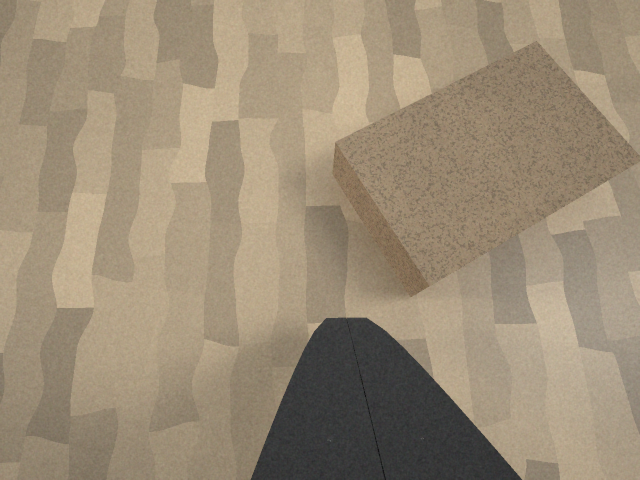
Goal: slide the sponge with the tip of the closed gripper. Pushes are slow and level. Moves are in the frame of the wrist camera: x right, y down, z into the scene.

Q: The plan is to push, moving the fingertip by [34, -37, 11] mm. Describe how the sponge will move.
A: It slides along with almost no turn.
